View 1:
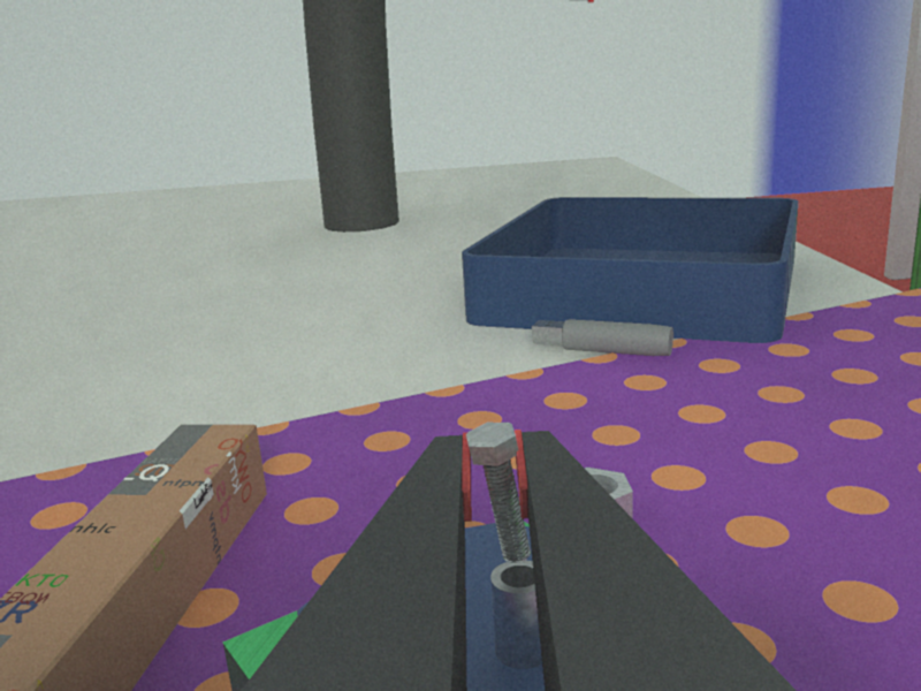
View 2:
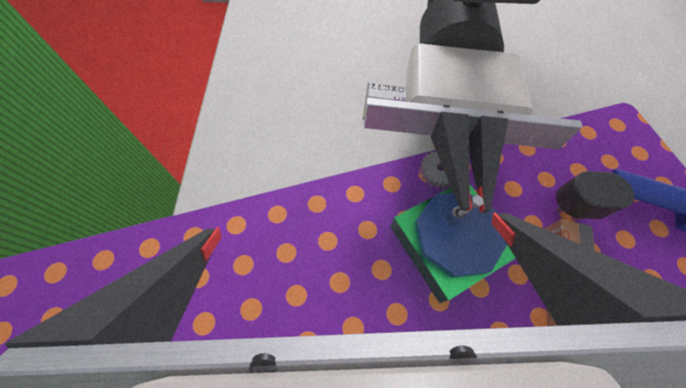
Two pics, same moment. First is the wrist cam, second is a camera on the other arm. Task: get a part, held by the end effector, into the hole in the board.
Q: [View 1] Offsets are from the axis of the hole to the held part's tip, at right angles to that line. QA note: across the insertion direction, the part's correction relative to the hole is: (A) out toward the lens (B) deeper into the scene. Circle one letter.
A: A
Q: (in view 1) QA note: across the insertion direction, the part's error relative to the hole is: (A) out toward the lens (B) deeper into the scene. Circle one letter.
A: B
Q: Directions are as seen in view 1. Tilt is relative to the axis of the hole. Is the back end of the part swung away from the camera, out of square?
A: No
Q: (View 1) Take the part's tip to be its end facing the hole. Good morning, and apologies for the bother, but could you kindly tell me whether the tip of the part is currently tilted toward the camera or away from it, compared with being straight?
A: Away
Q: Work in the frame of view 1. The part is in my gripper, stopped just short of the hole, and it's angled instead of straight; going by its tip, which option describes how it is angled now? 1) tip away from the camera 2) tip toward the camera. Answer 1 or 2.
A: 1
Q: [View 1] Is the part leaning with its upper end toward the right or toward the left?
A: Its upper end is leaning toward the left.
